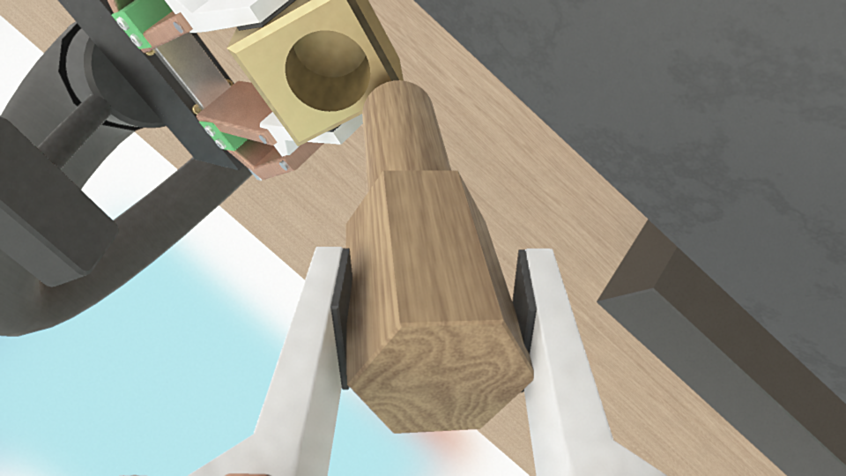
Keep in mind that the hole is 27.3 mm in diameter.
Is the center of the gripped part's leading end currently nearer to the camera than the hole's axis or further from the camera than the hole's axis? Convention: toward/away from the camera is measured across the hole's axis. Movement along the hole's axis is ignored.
Further
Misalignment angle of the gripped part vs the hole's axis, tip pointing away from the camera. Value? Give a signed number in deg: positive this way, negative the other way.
0
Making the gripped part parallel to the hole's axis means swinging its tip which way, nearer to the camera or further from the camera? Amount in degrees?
0 degrees
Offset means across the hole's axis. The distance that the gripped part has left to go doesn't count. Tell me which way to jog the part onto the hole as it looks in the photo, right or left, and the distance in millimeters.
Left, 22.2 millimeters
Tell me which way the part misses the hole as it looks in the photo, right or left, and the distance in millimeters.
Right, 22.2 millimeters
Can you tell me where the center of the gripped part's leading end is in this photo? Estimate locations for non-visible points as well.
(397, 111)
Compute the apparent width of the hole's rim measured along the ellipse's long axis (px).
86
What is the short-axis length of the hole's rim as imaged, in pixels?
80
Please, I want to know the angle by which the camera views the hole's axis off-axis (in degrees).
22
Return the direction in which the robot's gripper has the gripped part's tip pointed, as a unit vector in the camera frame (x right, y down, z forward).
[-0.10, -0.60, 0.80]
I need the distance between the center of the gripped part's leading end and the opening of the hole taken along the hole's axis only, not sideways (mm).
3.9
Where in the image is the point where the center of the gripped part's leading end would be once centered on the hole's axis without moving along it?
(327, 77)
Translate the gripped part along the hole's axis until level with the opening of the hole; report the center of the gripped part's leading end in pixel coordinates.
(397, 106)
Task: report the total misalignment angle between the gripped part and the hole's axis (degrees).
1
